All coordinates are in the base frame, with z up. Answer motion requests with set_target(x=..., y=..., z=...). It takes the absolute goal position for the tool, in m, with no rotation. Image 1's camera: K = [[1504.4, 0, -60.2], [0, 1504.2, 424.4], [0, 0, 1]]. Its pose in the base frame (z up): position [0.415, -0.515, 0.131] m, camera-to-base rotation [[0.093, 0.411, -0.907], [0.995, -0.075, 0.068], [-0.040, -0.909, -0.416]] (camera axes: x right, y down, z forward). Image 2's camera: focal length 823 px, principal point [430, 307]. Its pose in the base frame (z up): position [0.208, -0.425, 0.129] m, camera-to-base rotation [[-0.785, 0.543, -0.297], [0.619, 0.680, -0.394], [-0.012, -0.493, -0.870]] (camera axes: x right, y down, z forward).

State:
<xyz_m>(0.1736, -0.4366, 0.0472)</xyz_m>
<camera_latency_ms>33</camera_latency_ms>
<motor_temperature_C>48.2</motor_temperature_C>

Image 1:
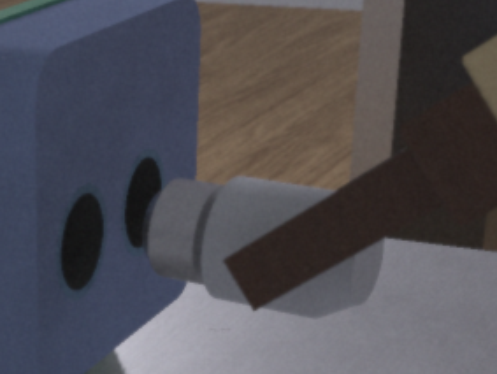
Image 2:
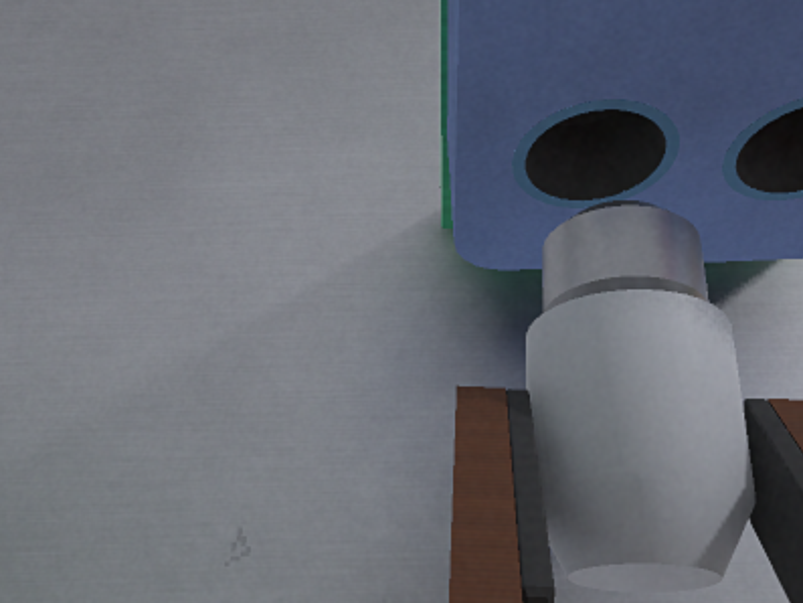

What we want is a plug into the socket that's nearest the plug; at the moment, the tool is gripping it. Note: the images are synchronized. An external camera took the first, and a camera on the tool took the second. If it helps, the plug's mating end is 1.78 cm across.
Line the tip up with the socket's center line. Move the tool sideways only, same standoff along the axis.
set_target(x=0.1735, y=-0.4365, z=0.0420)
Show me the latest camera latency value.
33 ms
